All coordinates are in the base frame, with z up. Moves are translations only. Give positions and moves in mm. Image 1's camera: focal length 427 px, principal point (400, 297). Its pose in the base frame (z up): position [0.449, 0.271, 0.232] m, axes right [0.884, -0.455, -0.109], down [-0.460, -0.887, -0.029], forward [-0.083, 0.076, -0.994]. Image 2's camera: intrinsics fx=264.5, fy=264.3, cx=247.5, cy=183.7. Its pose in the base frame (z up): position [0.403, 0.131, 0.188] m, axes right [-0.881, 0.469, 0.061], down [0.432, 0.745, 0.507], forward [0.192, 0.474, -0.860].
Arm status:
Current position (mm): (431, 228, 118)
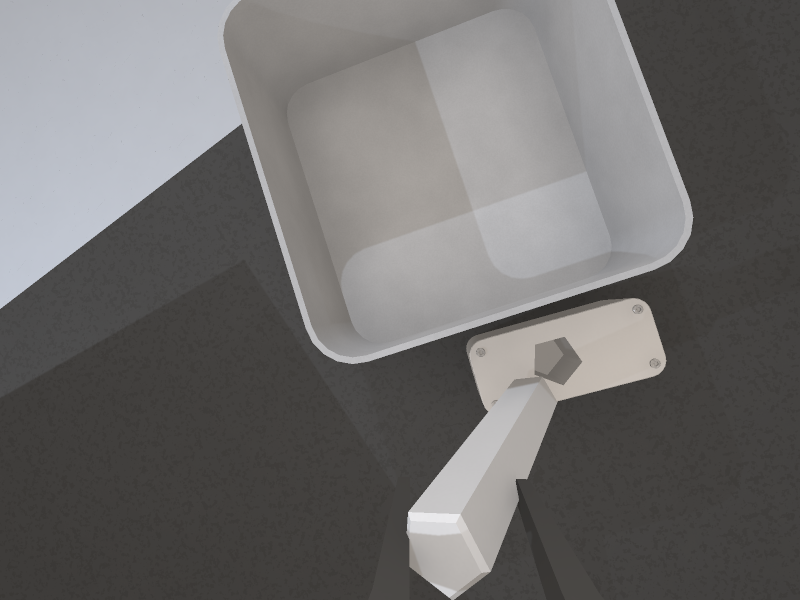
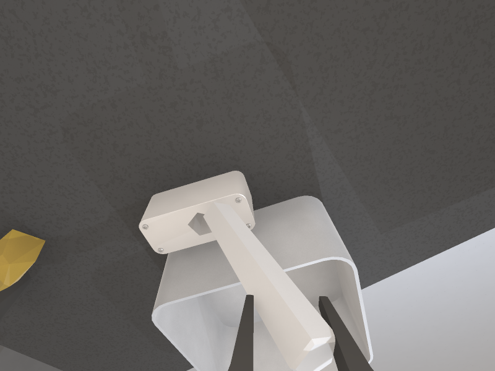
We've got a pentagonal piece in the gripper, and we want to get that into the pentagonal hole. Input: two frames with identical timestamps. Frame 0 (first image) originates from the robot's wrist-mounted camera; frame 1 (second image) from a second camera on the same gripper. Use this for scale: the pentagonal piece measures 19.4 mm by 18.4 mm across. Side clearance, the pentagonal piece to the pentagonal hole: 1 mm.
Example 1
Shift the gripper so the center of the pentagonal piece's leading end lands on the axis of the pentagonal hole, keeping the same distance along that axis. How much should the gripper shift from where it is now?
(17, 8, 0)
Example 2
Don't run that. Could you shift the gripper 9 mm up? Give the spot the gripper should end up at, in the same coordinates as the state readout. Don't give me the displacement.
(431, 228, 127)
